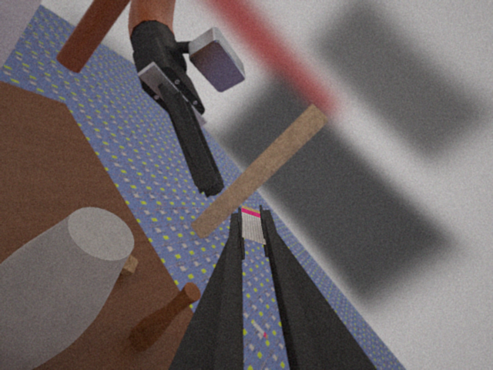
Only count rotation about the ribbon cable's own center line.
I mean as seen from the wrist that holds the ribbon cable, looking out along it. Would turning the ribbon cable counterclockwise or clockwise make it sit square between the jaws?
Counterclockwise

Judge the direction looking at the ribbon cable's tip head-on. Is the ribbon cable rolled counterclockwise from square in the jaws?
Yes

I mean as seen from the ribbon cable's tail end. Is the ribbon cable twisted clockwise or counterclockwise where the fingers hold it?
Clockwise

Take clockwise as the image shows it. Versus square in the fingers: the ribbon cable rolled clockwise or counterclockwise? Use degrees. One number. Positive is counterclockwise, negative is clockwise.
-26

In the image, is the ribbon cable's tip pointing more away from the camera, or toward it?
Away
